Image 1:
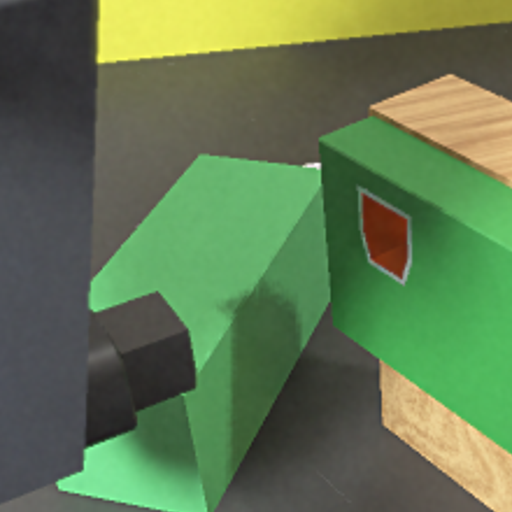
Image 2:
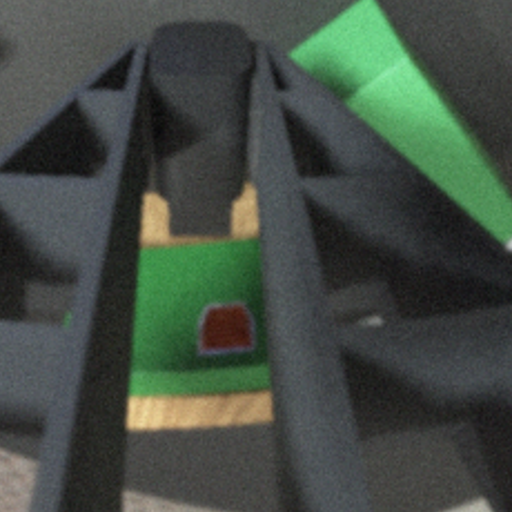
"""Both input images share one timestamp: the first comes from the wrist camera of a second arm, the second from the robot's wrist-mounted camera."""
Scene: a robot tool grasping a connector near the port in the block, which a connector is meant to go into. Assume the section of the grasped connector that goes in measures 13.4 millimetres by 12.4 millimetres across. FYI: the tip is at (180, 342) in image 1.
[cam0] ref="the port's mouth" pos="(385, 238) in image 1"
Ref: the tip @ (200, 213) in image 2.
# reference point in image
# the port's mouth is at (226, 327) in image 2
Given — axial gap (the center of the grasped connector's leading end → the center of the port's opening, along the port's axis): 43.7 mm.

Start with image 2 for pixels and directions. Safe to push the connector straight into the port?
No. Swing the connector's back end 9° left, pivoting on its tip. Shift the connector 1.0 mm closer to the camera. Then push it straight in.
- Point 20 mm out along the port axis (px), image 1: (296, 280)
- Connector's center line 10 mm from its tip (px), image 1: (121, 364)
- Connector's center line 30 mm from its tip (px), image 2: (200, 95)
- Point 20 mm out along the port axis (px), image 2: (215, 283)
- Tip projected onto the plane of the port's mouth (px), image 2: (225, 324)
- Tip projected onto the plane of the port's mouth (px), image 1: (385, 242)

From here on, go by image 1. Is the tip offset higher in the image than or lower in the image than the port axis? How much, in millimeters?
Lower, 0.8 mm

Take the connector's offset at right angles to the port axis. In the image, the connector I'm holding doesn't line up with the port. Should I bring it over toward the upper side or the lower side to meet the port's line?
upper

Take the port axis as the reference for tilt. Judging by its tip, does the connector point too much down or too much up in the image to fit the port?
down
